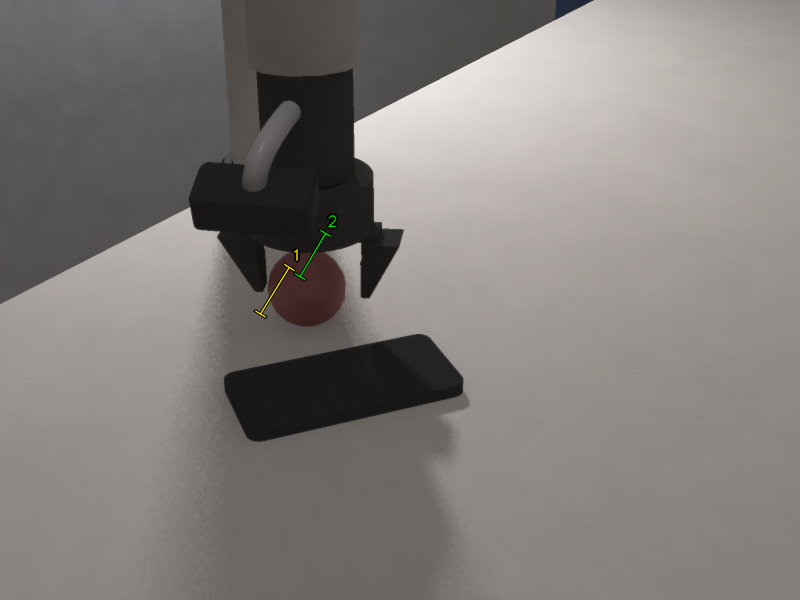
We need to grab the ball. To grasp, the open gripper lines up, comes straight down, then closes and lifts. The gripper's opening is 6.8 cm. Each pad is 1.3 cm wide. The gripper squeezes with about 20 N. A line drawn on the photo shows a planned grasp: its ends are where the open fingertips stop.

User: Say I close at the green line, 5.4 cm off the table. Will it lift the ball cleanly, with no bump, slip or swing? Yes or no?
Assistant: No
